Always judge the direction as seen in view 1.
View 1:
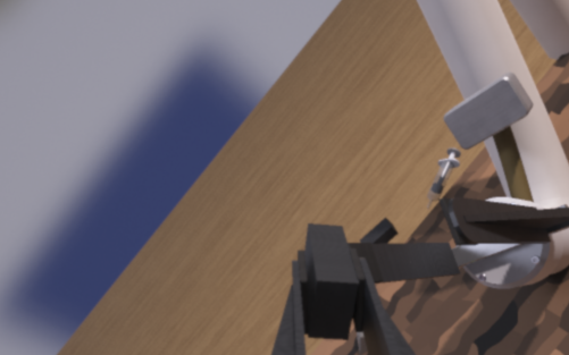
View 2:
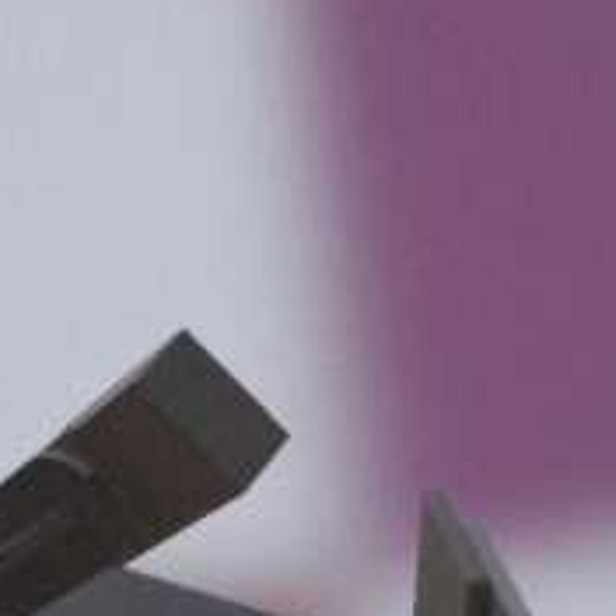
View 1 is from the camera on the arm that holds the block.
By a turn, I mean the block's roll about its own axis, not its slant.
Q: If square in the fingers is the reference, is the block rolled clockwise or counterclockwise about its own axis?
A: Clockwise
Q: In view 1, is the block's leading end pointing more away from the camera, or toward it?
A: Away
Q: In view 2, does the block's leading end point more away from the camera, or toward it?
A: Toward
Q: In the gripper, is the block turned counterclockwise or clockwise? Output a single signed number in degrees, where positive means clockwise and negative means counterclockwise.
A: +7.3
